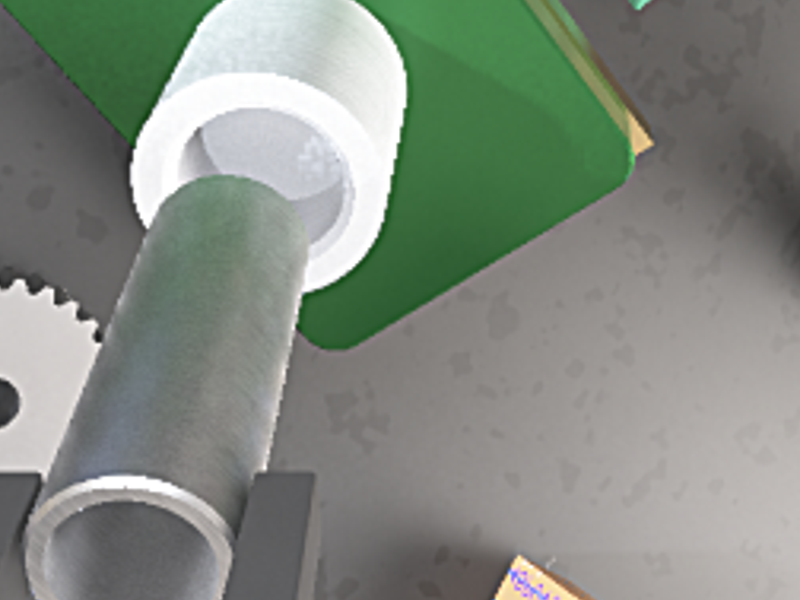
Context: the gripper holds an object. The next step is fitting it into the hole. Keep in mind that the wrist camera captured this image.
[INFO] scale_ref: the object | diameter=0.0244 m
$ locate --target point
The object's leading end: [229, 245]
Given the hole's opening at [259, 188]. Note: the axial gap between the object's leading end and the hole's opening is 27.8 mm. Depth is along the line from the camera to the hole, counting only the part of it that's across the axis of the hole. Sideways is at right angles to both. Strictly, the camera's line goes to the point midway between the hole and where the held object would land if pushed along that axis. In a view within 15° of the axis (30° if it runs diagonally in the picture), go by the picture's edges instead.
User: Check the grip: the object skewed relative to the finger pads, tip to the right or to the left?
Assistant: left

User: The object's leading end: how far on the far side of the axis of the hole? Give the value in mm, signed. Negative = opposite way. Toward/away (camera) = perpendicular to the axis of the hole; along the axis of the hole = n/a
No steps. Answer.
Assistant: -5

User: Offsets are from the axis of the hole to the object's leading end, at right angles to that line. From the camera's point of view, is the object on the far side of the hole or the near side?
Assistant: The near side

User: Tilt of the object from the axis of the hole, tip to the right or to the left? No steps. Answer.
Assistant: left

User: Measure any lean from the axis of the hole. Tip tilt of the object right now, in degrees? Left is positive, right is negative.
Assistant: +2°

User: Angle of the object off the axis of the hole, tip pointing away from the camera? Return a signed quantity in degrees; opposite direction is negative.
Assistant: 1

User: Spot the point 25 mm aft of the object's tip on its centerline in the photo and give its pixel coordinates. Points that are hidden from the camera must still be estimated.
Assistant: [202, 333]

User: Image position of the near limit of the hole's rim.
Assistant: [284, 117]

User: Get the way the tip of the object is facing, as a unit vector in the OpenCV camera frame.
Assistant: [-0.03, -0.45, 0.89]

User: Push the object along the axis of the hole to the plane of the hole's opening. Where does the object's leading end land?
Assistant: [259, 163]

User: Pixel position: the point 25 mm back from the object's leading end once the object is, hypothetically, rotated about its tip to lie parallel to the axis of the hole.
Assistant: [196, 335]

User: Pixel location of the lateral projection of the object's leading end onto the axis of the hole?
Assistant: [229, 272]
